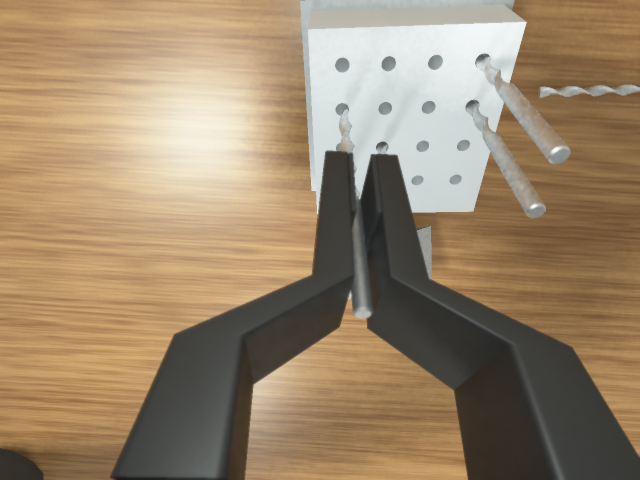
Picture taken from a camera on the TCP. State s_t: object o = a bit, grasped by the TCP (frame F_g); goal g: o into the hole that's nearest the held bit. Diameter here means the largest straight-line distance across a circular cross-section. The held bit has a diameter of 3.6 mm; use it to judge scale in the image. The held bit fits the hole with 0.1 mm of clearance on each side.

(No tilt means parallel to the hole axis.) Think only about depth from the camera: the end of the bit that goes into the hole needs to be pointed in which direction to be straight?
Away from the camera
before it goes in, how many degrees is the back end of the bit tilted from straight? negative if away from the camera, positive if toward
-7°
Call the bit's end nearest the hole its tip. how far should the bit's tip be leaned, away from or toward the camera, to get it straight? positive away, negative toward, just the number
+7°
